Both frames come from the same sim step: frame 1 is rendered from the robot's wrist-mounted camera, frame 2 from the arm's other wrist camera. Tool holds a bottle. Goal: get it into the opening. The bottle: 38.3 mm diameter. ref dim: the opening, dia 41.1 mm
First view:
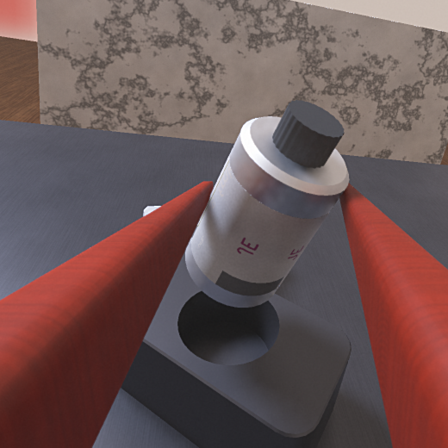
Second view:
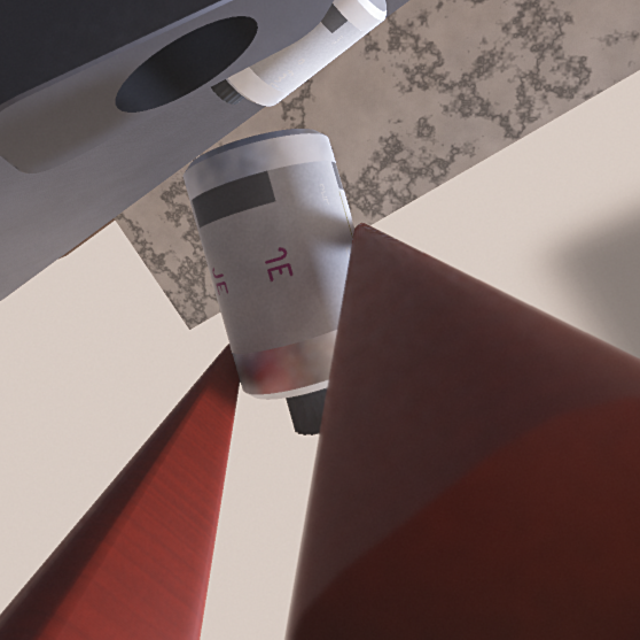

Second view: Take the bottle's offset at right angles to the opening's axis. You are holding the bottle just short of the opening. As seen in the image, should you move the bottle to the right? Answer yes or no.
No
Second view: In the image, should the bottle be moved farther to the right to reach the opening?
No
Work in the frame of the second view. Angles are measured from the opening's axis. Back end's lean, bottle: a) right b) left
b
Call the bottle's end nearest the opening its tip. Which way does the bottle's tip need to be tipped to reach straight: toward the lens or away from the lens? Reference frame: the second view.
Toward the lens, by 6.1°.
